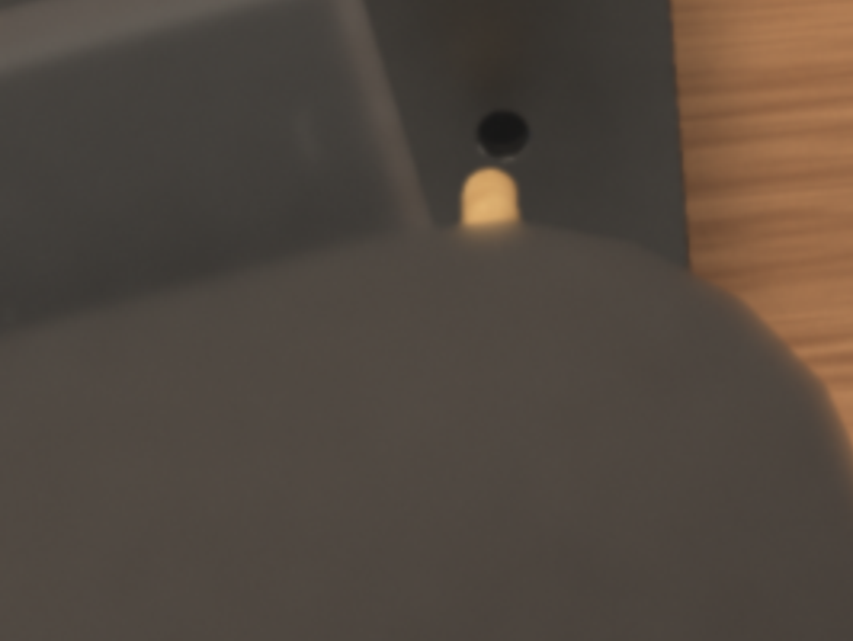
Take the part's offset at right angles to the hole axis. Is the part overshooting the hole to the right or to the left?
left

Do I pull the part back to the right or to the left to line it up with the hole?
right
